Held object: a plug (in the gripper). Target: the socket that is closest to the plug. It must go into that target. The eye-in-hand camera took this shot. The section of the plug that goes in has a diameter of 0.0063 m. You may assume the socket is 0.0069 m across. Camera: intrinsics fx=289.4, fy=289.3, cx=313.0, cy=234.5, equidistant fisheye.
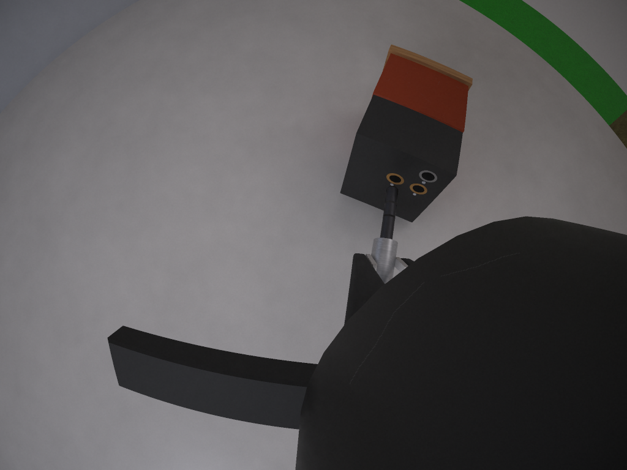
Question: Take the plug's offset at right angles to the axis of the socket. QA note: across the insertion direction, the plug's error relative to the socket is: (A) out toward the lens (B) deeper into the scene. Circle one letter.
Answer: A
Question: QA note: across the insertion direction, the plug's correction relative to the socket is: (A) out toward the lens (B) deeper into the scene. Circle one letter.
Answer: B
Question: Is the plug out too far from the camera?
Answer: No
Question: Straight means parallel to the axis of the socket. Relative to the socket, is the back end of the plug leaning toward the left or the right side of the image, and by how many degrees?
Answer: Toward the right side, 10 degrees
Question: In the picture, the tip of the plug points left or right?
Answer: left
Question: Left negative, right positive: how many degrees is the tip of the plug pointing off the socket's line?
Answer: -10°
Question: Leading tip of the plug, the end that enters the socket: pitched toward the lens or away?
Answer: Toward the lens
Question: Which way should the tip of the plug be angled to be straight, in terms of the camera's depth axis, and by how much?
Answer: Away from the camera, 5°
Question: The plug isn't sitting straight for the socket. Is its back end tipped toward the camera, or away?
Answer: Away
